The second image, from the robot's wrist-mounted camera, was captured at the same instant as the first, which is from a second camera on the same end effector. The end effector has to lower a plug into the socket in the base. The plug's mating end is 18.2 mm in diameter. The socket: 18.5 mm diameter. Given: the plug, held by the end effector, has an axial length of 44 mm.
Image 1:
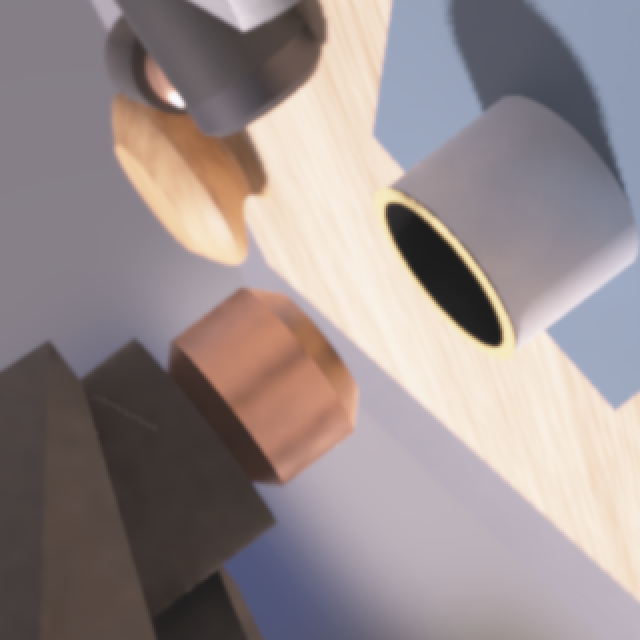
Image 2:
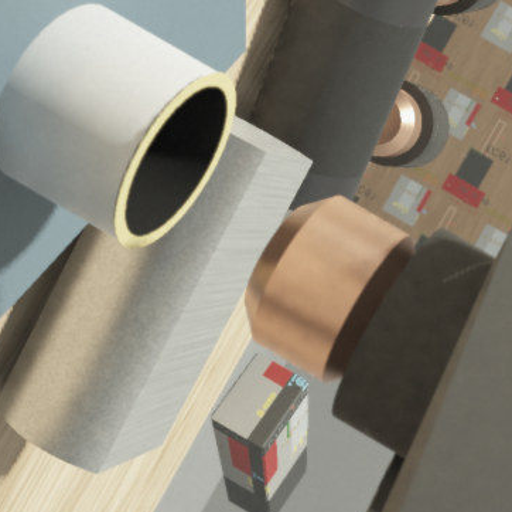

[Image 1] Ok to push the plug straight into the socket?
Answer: No. Shift the plug 2 mm down in the image and 3 mm away from the camera. Then push it straight in.
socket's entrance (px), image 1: (442, 275)
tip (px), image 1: (317, 344)
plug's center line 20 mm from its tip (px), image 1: (156, 467)
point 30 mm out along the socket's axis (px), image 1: (205, 457)
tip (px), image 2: (278, 257)
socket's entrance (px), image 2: (177, 162)
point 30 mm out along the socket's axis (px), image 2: (417, 301)
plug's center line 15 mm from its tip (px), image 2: (398, 327)
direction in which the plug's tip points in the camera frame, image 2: [-0.86, -0.50, 0.04]
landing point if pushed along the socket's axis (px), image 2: (161, 189)
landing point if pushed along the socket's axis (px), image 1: (435, 253)
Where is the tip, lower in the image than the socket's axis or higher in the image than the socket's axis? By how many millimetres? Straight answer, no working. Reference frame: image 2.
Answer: lower, 3 mm
